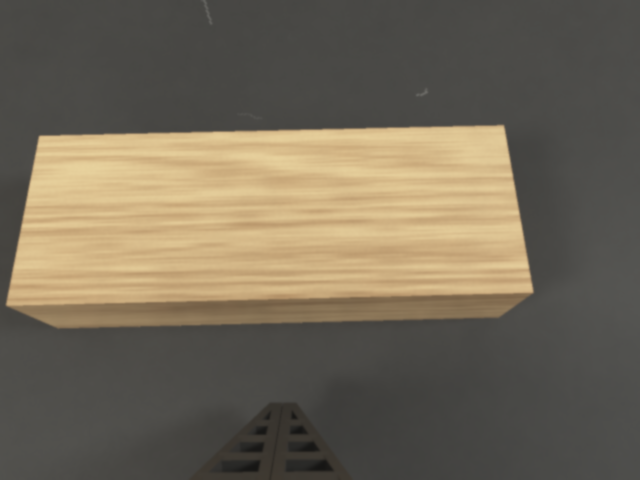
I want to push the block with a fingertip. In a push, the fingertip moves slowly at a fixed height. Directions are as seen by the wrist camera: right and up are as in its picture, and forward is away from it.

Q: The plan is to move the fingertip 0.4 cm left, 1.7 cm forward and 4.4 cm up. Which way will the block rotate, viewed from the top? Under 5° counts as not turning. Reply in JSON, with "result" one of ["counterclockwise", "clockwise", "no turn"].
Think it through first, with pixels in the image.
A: The push goes from (283, 416) to (273, 246).
In the image, it goes mostly up.
The center of mass is at (275, 229).
The push's line passes through the center of mass.
Pushing up, through the center of mass, slides it with almost no turn.
Answer: {"result": "no turn"}

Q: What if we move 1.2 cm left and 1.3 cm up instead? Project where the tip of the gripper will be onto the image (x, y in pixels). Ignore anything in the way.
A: (236, 368)

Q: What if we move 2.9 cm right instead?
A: (393, 416)

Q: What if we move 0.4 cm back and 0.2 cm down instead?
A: (282, 429)

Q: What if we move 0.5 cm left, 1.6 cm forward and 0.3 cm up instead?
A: (270, 388)
